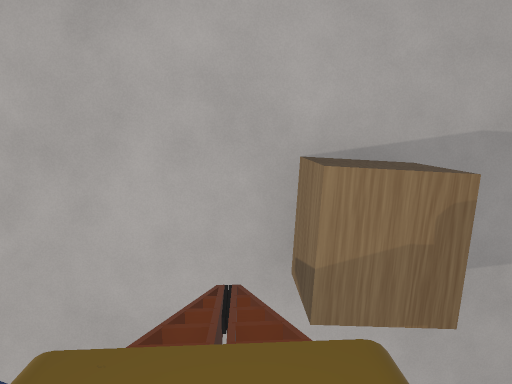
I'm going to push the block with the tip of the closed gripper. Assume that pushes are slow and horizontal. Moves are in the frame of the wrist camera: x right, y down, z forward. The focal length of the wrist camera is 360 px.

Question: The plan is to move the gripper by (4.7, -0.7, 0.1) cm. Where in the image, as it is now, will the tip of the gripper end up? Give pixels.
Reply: (344, 273)

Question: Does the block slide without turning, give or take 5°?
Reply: No.

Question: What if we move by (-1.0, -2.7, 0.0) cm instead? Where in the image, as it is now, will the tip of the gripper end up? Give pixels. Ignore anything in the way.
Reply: (204, 226)

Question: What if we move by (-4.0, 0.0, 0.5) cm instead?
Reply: (133, 288)

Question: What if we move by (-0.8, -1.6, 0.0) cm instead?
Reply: (208, 251)

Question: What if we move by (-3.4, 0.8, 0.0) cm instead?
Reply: (145, 310)

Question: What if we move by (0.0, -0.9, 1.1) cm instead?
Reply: (229, 263)
